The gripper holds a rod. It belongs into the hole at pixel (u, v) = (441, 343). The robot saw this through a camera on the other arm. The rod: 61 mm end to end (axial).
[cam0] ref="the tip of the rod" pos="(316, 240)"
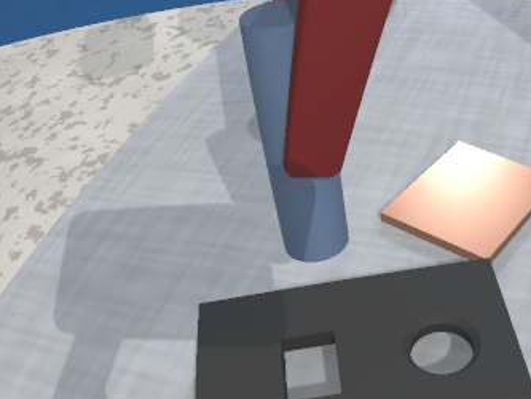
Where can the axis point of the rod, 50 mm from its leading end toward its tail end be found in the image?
(286, 60)

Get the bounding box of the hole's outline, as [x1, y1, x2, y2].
[409, 319, 474, 370]

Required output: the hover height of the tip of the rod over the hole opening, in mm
27.8 mm

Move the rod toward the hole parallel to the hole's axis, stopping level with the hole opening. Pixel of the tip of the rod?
(330, 312)

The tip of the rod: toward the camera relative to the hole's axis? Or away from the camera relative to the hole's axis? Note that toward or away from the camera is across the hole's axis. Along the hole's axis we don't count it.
Away

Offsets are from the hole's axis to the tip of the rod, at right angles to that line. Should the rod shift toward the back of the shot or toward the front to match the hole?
Toward the front

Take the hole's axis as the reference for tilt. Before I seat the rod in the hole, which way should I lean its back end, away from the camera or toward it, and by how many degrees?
Toward the camera, by 3 degrees.
